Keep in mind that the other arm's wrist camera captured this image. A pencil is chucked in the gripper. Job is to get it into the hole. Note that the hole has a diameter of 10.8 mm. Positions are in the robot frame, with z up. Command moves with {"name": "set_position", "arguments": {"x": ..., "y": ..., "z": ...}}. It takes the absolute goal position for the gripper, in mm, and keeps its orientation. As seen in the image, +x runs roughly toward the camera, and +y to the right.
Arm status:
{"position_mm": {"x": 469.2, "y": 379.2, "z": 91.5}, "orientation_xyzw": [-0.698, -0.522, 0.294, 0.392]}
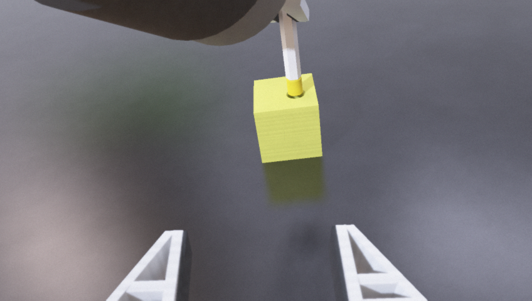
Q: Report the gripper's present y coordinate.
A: 379.2
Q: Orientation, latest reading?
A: [-0.698, -0.522, 0.294, 0.392]
